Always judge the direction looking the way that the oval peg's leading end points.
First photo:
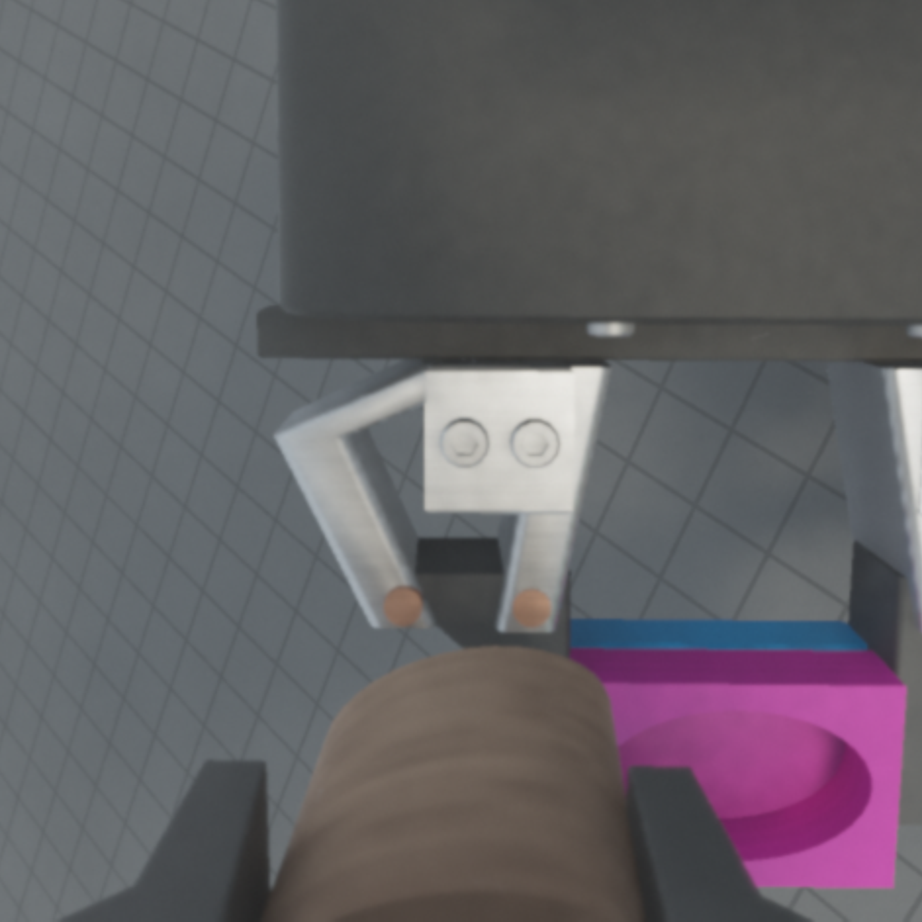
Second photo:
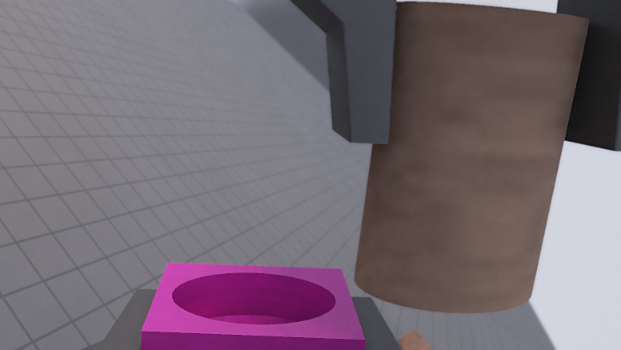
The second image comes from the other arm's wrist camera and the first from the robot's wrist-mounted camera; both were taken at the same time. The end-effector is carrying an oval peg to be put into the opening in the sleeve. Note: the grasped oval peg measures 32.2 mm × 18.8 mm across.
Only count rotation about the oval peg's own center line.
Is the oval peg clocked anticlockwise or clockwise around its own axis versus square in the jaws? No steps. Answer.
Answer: anticlockwise

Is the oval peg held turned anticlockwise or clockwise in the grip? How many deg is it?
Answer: anticlockwise, 16 degrees
